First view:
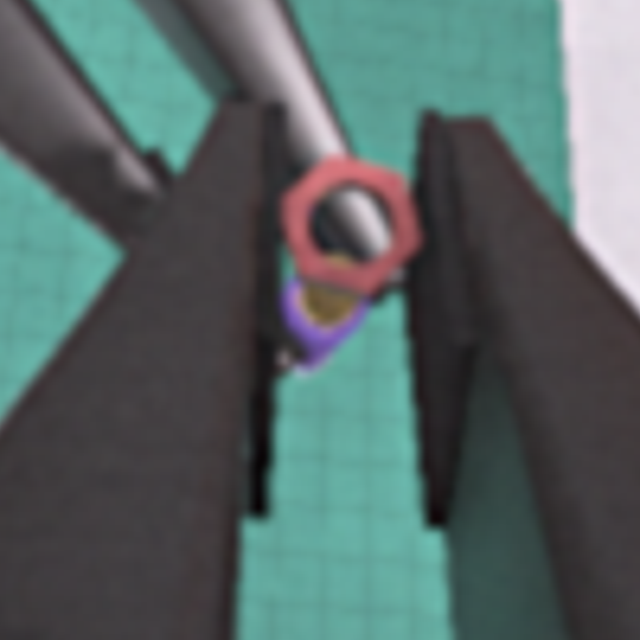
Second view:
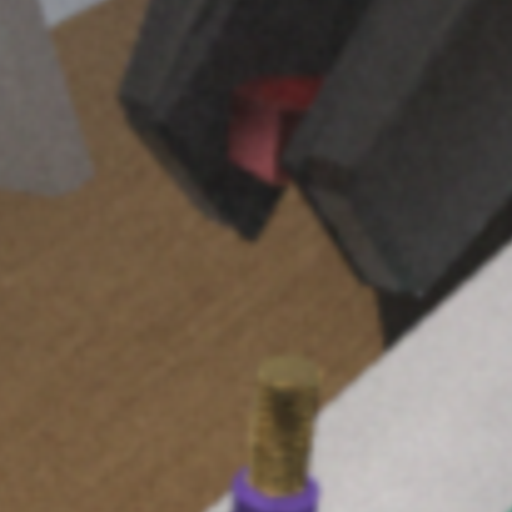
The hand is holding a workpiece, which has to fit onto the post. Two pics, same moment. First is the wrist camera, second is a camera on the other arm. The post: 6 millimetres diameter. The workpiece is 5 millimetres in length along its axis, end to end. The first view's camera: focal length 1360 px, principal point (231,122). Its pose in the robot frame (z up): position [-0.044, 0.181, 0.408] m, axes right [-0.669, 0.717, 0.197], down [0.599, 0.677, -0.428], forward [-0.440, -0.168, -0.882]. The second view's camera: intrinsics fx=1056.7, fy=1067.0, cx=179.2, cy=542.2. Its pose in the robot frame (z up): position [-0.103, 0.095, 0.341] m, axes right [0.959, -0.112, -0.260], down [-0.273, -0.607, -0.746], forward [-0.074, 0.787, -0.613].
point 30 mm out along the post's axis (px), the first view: (360,239)
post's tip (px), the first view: (334,286)
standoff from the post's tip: 18 mm
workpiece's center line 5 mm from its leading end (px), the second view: (307,94)
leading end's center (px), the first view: (346,232)
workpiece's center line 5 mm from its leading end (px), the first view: (350,223)
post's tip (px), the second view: (289,369)
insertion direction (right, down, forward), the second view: [-0.04, 0.79, 0.61]
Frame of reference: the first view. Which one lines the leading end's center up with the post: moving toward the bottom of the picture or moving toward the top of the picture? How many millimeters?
2 mm down
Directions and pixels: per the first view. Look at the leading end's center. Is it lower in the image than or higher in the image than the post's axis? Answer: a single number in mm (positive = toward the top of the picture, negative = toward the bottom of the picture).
2
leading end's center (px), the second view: (299,163)
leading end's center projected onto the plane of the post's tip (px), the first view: (332,262)
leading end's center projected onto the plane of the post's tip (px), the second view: (276,379)
